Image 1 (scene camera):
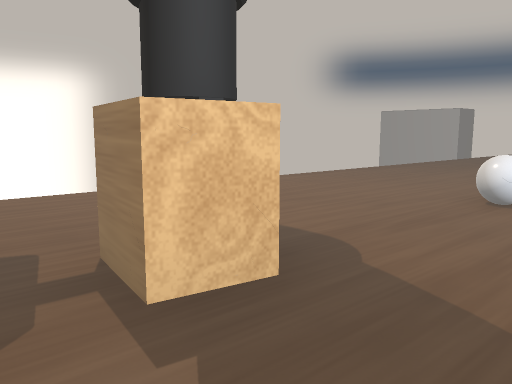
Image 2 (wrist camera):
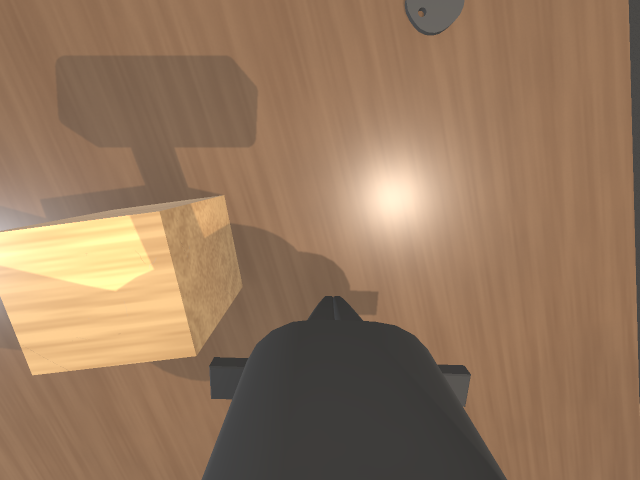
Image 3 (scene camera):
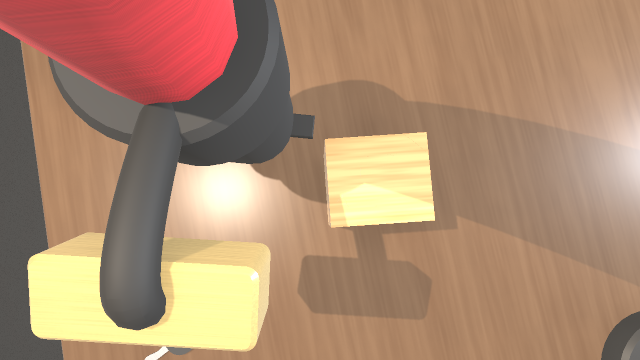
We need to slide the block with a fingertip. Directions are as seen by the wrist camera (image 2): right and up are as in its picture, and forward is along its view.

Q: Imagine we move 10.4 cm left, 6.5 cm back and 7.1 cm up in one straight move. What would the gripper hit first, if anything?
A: The block
